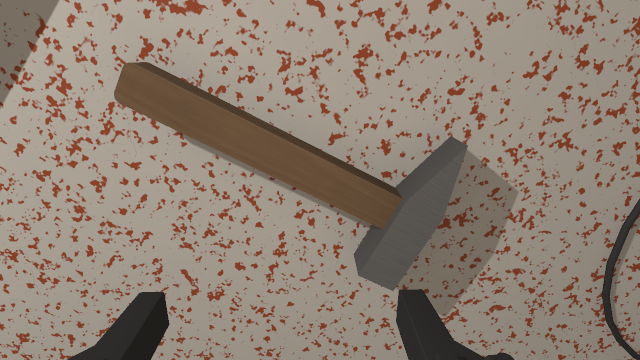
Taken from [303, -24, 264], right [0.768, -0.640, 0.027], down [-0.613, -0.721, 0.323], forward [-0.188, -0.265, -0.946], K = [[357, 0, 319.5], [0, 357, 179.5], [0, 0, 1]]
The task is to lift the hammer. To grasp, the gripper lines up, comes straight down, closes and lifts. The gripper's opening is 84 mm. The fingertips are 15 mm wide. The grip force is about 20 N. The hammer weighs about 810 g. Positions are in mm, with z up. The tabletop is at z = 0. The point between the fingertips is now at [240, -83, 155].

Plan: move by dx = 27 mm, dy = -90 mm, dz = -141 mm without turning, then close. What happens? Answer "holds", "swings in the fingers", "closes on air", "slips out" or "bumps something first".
swings in the fingers
